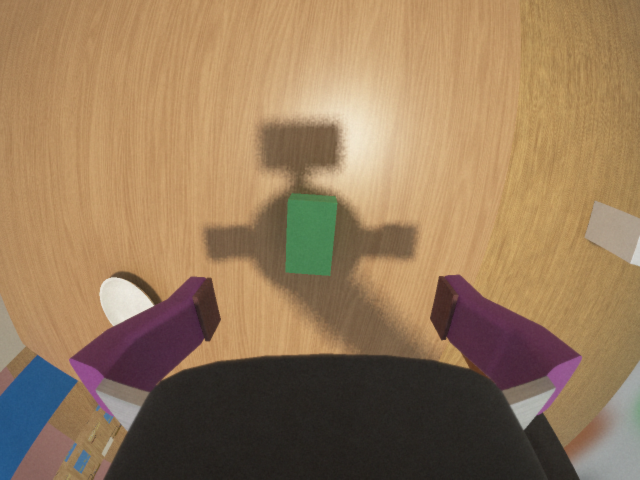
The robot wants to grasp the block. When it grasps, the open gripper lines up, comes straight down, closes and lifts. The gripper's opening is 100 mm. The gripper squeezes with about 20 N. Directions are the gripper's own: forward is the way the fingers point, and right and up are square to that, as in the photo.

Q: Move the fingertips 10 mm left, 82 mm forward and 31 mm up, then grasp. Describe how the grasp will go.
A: It's held firmly, and lifts cleanly.

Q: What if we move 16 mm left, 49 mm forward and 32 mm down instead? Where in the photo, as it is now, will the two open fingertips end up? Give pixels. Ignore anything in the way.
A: (228, 298) and (376, 299)

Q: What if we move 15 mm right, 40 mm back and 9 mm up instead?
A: (212, 345) and (512, 332)

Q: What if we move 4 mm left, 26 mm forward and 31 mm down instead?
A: (236, 319) and (403, 318)

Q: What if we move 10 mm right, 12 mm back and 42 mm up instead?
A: (211, 218) and (484, 217)
